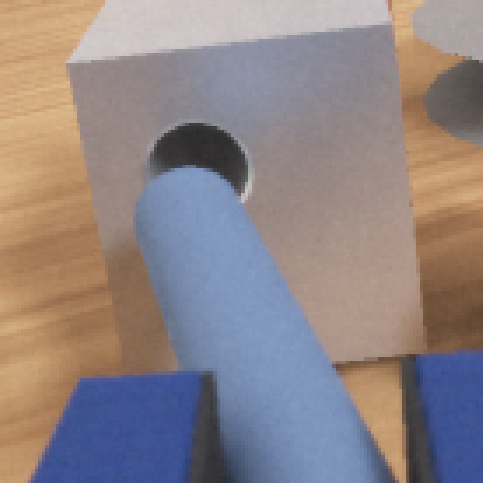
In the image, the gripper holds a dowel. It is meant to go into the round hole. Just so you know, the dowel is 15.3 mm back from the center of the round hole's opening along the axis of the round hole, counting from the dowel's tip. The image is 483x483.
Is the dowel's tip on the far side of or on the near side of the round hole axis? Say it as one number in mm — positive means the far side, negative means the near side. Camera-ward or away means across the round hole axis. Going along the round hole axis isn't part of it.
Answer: 0
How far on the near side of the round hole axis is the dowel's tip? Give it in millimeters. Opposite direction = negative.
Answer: 0
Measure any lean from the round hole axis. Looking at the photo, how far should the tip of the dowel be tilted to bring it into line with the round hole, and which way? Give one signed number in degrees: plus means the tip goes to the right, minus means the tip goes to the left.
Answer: 12°
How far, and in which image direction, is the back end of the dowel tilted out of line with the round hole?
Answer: 12° to the right
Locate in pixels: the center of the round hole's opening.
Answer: (197, 173)
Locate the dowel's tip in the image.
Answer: (188, 219)
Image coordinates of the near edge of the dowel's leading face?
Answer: (198, 167)
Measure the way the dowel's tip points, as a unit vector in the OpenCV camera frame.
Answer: [-0.22, -0.37, 0.90]
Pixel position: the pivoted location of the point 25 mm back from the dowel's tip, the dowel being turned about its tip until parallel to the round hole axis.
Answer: (168, 317)
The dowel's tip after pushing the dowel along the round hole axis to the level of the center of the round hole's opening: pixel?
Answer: (197, 173)
